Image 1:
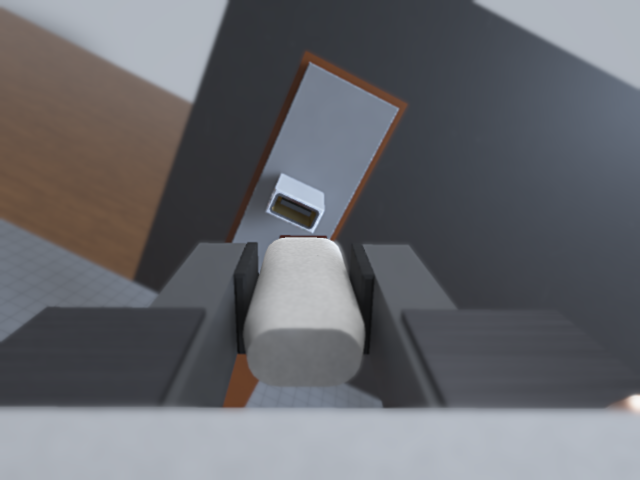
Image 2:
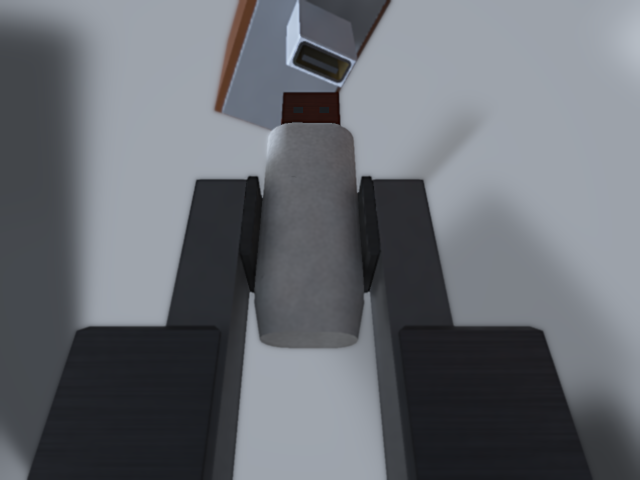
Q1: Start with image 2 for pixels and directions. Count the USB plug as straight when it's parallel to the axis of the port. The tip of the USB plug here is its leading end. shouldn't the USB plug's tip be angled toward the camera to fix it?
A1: no
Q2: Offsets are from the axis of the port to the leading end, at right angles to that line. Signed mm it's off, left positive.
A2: 3 mm
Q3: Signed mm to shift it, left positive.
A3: -3 mm
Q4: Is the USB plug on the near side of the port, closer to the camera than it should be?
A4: Yes
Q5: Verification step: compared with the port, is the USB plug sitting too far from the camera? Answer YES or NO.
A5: NO
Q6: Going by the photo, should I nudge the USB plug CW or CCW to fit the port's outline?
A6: Nudge it 25° CW.
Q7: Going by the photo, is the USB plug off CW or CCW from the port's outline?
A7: It's off 25° CCW.
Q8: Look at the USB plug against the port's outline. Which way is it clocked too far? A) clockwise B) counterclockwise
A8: B
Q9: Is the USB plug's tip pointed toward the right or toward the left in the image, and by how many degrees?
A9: Toward the right, 3°
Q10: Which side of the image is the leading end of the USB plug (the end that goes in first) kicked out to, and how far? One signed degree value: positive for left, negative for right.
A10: -3°
